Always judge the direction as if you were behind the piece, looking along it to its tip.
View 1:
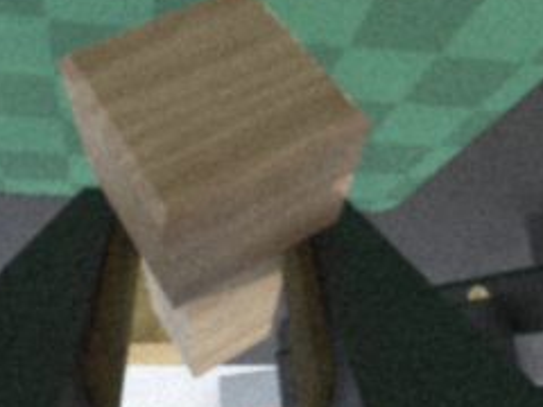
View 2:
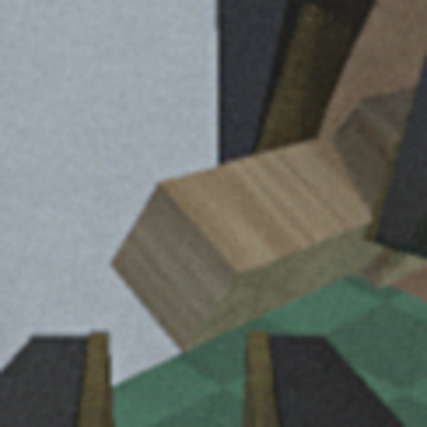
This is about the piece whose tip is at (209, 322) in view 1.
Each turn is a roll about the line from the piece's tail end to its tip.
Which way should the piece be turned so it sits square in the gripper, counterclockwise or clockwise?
clockwise
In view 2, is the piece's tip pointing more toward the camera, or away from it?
toward
